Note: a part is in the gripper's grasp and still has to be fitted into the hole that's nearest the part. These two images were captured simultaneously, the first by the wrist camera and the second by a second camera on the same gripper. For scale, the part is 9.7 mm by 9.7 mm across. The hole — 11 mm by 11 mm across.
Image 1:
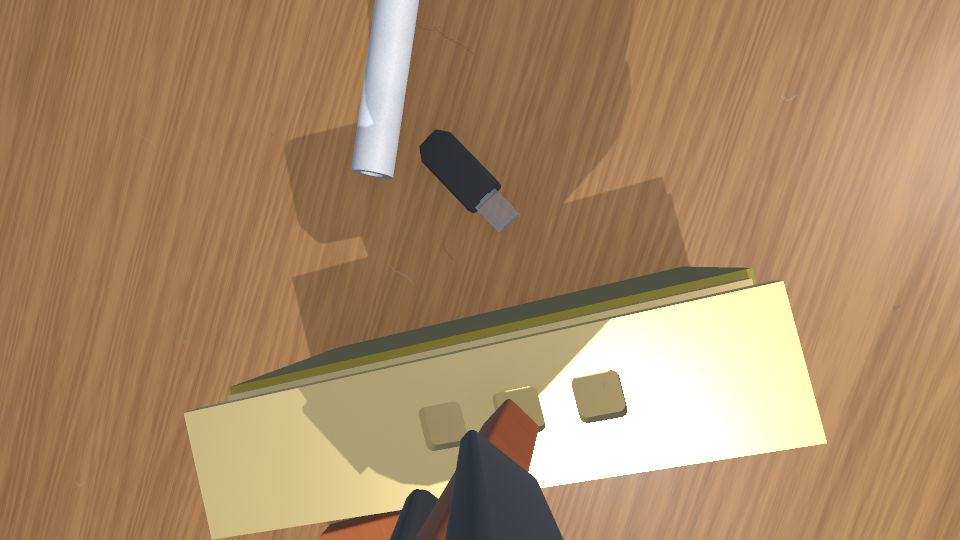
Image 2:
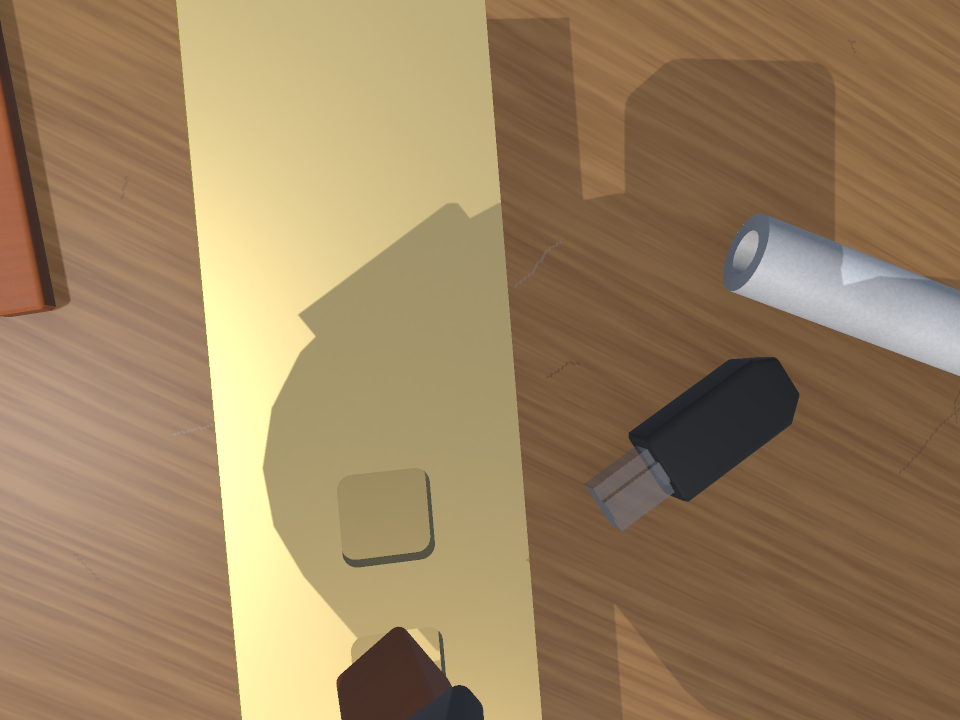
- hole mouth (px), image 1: (518, 412)
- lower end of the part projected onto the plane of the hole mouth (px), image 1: (513, 418)
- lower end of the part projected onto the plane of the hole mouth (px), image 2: (388, 665)
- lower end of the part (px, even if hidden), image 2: (393, 681)
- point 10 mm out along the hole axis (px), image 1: (514, 426)
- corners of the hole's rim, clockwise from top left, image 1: (491, 393), (535, 384), (547, 430), (502, 438)
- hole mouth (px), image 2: (400, 676)

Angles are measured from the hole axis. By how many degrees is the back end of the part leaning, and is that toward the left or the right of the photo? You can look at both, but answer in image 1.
2°, toward the left.

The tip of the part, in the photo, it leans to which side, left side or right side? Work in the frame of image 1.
right

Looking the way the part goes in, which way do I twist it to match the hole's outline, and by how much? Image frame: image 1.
Clockwise, 34°

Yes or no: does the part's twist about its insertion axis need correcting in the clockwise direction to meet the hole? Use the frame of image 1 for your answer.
Yes
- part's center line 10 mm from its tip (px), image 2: (403, 715)
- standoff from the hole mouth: 0.005 m
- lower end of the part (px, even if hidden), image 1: (510, 426)

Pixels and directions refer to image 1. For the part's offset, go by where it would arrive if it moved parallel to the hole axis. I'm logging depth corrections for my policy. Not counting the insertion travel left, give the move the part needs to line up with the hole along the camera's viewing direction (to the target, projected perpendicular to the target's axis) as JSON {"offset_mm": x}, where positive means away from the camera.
{"offset_mm": -2}
